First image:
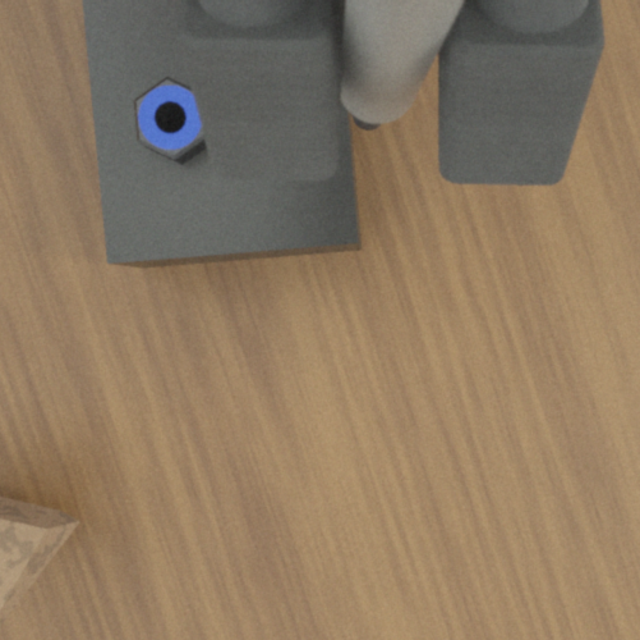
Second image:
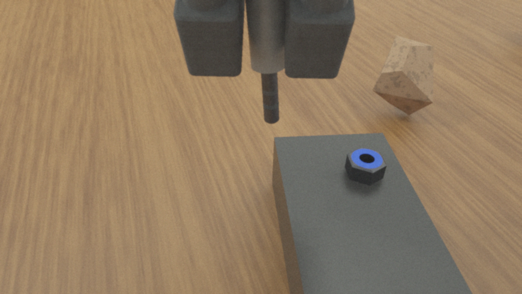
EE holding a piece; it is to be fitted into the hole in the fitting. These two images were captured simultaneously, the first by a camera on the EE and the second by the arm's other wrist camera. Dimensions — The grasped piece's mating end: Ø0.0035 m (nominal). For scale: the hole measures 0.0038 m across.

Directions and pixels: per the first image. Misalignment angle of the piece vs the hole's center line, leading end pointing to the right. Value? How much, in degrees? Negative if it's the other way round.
-5
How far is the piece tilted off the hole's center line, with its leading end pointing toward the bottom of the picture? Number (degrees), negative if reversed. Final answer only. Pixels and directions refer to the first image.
1
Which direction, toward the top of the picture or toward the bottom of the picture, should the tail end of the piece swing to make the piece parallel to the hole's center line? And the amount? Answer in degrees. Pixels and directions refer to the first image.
1° down
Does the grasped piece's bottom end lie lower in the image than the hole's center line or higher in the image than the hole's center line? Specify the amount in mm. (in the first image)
2 mm lower
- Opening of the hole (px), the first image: (170, 117)
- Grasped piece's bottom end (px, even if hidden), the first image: (368, 114)
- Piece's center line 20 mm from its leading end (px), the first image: (382, 65)
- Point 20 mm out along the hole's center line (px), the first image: (122, 76)
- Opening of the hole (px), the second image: (366, 158)
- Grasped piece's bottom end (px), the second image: (271, 120)
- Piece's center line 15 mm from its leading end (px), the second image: (268, 60)
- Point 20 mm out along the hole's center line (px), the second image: (383, 84)
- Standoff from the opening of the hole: 10 mm
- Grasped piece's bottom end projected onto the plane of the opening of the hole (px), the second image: (270, 153)
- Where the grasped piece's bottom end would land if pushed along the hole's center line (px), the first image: (369, 130)
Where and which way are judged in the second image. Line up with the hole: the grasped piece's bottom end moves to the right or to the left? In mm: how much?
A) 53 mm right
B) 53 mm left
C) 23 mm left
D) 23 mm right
D
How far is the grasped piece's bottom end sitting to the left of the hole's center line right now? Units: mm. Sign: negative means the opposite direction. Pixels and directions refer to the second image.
23
